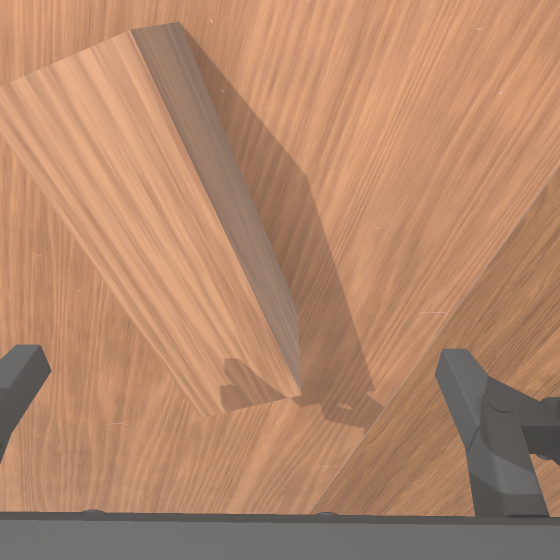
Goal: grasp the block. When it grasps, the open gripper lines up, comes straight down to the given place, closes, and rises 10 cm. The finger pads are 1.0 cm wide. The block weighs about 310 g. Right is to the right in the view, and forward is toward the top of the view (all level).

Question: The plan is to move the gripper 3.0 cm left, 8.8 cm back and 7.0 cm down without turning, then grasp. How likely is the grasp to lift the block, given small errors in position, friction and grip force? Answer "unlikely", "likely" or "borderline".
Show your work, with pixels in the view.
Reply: Open fingertips: (106, 385) and (302, 387)
Their height above the table: 4.6 cm
Way in: clear.
The fingers overlap it by 1.8 cm from their tips.
They meet a corner or a slope.
That's too steep for friction to hold.
Answer: unlikely
